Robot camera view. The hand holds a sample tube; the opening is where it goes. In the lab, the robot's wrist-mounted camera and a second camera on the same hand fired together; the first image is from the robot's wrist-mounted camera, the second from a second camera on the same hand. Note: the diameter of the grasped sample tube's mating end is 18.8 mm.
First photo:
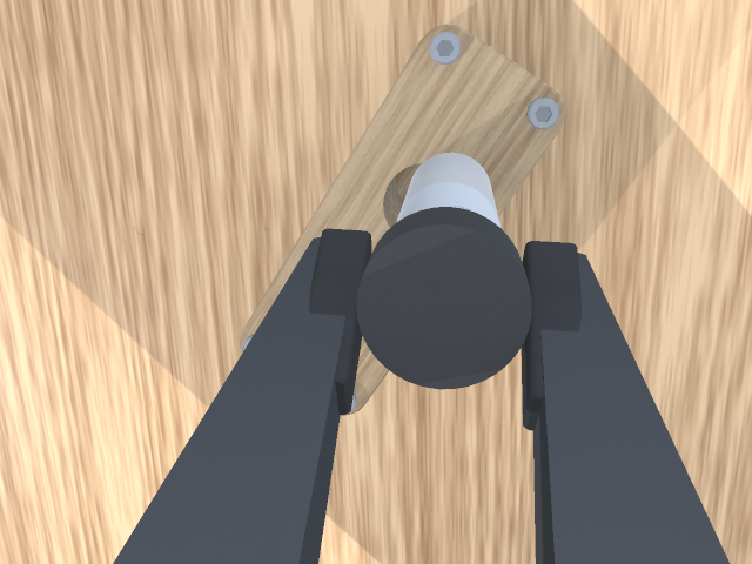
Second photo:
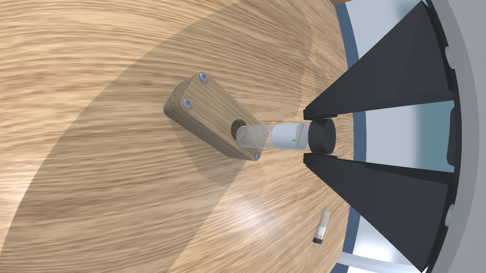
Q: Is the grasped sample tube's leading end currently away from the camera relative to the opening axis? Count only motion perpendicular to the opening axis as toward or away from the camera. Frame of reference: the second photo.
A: Yes
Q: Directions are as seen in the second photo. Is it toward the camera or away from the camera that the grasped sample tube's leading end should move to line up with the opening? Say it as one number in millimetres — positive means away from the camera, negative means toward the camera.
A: -3
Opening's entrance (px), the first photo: (425,205)
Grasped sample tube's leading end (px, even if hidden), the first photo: (450,193)
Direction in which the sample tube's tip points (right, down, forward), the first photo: [0.10, -0.30, 0.95]
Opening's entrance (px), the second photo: (239,130)
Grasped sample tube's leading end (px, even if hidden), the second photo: (243,136)
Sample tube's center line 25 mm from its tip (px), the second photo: (264,136)
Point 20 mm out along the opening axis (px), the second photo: (256,129)
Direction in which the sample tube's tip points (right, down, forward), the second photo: [-0.68, 0.00, 0.73]
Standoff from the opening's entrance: 1 mm
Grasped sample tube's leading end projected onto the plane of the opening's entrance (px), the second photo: (242,136)
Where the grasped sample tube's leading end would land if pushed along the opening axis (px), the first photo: (450,192)
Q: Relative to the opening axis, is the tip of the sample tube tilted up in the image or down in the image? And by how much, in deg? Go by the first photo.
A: 0°
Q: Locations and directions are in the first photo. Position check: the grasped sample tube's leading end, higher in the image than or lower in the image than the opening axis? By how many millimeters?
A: Higher, 3 mm
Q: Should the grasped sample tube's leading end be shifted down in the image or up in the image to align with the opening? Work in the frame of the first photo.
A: Down
